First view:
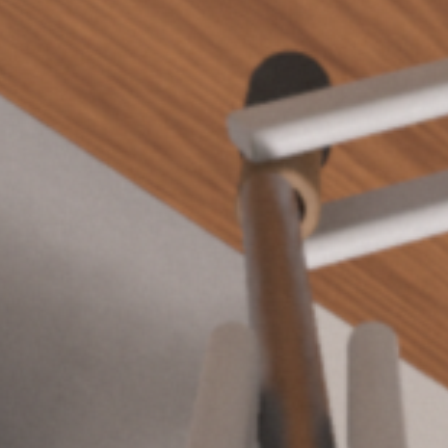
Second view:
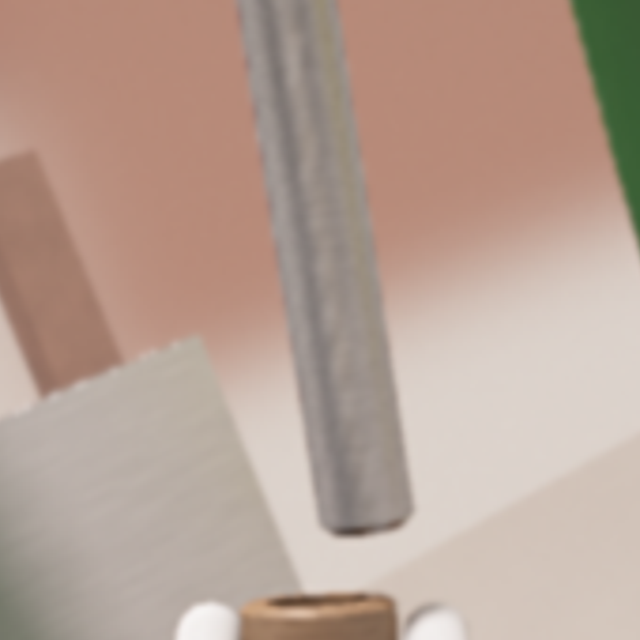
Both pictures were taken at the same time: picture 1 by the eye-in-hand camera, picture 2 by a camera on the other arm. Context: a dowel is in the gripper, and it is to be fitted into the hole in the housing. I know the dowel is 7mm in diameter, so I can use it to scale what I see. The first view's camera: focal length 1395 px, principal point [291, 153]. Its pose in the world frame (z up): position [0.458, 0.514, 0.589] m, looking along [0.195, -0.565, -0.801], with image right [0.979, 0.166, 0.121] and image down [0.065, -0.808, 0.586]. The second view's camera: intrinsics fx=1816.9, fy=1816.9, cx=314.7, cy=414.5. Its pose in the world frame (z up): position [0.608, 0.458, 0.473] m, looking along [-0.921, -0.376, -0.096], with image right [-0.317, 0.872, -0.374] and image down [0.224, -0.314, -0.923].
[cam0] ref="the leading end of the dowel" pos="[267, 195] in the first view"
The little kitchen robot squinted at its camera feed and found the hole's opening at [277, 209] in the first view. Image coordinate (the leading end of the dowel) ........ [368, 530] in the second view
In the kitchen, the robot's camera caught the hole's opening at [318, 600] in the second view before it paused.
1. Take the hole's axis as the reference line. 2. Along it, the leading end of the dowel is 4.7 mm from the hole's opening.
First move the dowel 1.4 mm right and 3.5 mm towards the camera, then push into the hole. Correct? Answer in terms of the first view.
Not yet. That move goes the wrong way. Swing the dowel's tail end 6° left and 4° towards the camera, pivoting on its tip. Move the dowel 1.4 mm right and 3.5 mm away from the camera. Then guide it straight in.

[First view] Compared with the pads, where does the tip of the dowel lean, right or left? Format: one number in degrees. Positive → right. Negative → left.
-5
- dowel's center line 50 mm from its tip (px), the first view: [294, 424]
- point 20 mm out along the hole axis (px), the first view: [270, 270]
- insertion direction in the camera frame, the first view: [0.03, -0.32, 0.95]
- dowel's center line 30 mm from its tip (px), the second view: [302, 107]
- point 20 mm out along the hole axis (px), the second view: [303, 317]
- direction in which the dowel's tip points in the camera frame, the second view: [0.15, 0.98, 0.09]
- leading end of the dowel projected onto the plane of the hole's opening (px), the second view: [372, 597]
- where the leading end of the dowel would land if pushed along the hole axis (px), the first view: [269, 182]

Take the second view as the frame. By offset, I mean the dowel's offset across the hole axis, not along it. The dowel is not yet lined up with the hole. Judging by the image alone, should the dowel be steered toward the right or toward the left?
Toward the left
